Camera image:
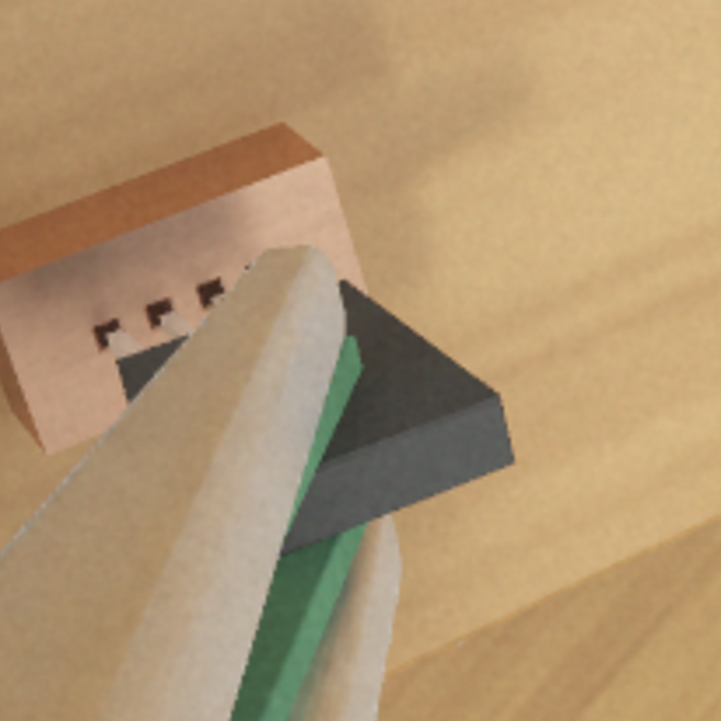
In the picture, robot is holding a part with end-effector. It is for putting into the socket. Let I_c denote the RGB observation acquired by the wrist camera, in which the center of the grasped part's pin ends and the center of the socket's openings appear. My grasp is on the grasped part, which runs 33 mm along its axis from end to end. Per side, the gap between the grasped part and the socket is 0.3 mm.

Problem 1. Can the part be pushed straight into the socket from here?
Not yet. Roll the part 4° counterclockwise, as seen from its rear end. Then push it straight in.
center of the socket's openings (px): (187, 304)
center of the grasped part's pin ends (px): (195, 311)
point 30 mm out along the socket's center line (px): (352, 470)
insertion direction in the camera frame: [-0.55, -0.29, 0.78]
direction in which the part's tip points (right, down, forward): [-0.57, -0.26, 0.78]
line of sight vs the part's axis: 26°
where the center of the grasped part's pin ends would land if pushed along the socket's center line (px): (186, 302)
